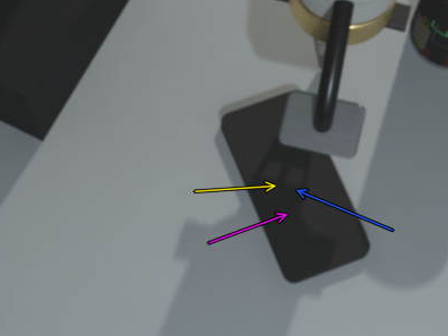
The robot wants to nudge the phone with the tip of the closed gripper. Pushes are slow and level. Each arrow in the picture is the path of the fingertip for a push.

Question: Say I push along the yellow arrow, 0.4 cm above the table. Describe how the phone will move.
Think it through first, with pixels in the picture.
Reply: The push goes from (195, 191) to (274, 186).
In the picture, it goes mostly right.
The center of mass is at (293, 184).
The push's line passes through the center of mass.
Pushing right, through the center of mass, slides it with almost no turn.
Answer: It slides along with almost no turn.
